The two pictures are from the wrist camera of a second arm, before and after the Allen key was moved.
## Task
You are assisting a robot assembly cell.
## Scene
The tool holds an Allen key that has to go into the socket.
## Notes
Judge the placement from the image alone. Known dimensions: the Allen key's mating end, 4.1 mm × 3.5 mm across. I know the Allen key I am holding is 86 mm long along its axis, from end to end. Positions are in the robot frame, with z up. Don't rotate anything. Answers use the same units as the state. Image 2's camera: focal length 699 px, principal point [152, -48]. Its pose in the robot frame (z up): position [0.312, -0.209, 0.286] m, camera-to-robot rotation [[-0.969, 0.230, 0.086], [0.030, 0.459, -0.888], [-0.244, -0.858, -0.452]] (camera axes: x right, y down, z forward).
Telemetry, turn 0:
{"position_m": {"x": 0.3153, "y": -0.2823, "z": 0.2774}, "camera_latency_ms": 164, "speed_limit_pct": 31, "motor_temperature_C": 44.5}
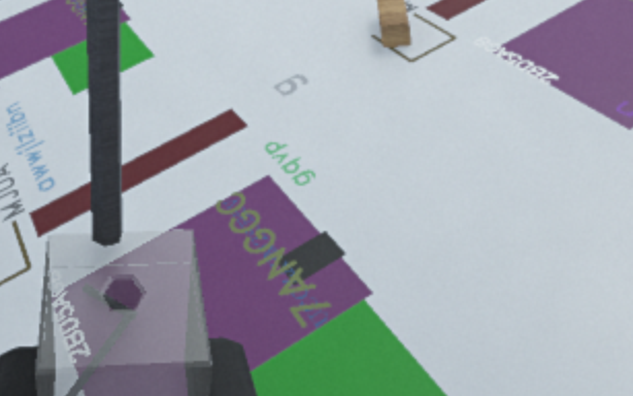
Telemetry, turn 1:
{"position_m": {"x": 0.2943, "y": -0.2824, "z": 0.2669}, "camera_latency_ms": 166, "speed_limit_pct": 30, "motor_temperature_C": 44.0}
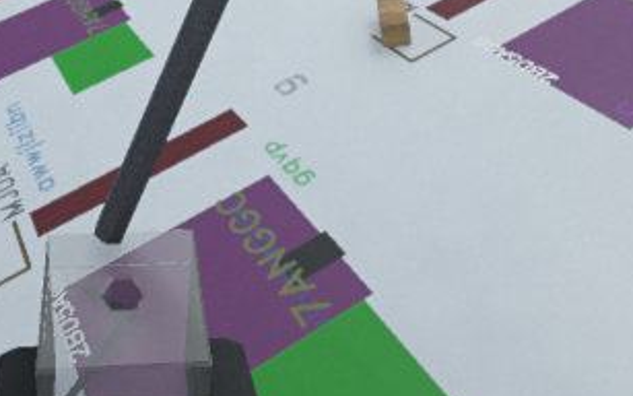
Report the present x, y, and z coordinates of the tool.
{"x": 0.2943, "y": -0.2824, "z": 0.2669}
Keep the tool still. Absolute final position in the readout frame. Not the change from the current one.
{"x": 0.2943, "y": -0.2824, "z": 0.2669}
